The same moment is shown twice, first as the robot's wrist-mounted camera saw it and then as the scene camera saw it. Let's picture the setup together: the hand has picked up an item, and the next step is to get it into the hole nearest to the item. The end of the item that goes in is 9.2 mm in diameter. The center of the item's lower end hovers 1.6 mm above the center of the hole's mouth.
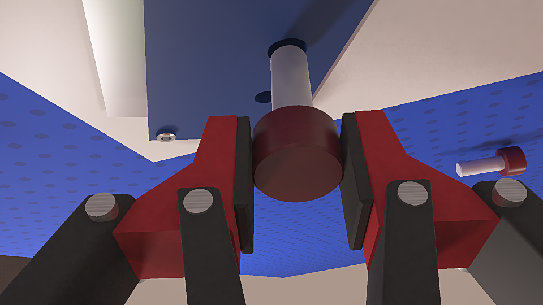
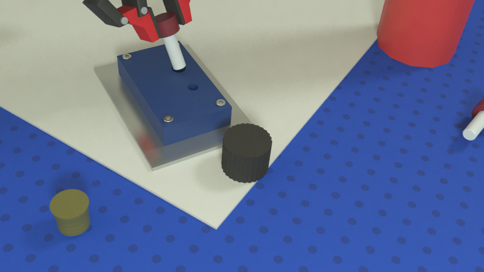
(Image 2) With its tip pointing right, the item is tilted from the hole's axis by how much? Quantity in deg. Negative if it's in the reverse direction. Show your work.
Tip at (179, 67)
30 mm back along its center line: (165, 28)
If it were straight, that would be at (179, 30)
The difference has a component of 13.6 px left
At about 1.5 px/mm, that's 13.6 / 1.5 = 9.1 mm
Its tail end leans asin(9.1 / 30) = 18° that way, so its tip points right
Answer: 18

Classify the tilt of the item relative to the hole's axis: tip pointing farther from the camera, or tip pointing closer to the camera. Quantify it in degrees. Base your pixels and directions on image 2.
closer, 13°

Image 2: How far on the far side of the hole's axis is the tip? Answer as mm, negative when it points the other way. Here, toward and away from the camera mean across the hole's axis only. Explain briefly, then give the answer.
Image 2: tip at (179, 67), hole at (178, 68)
Image 1: tip at (288, 59), hole at (287, 50)
Let g be the gap along the axis, d the offset away from image 2's camera, and s the offset to the right in image 2
s ≈ 1.0 mm
In image 2 it looks 0.7 mm out along the axis: 0.8 g + 0.6 d = 0.7
In image 1 it looks 2.1 mm out along the axis: 0.83 g - 0.39 d + 0.4 s = 2.1
Solving: g = 1.6 mm, d = -1.0 mm
Answer: -1.0
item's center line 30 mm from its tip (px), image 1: (295, 147)
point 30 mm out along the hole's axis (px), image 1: (307, 162)
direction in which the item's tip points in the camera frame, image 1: [-0.02, -0.74, 0.67]
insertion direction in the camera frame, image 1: [-0.14, -0.92, 0.36]
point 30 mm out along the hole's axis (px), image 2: (178, 32)
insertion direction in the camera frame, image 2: [-0.07, 0.72, 0.69]
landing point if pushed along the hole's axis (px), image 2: (179, 69)
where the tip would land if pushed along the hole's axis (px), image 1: (287, 53)
